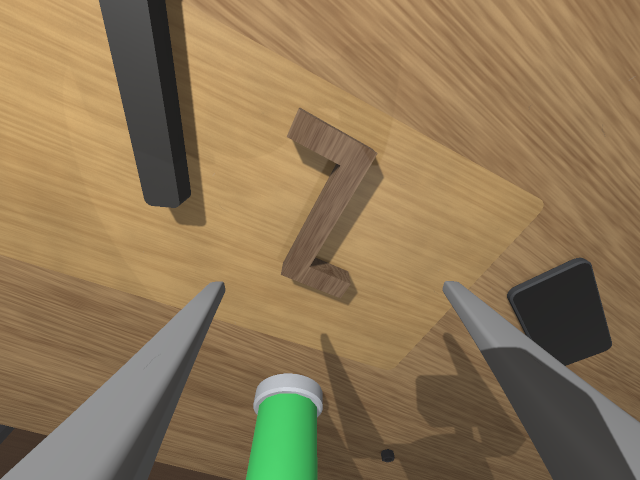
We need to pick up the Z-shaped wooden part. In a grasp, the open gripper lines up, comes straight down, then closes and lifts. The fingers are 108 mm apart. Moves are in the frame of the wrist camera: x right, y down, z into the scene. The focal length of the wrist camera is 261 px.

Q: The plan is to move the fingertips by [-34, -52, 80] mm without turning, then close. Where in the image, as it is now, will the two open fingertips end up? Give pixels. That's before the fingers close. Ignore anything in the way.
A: [218, 202] and [353, 203]

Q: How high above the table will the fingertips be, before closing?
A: 11 mm

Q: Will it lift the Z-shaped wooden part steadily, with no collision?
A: Yes

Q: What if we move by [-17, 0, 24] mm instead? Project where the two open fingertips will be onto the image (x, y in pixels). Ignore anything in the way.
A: [211, 279] and [395, 278]

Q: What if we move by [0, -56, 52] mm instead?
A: [252, 191] and [408, 192]
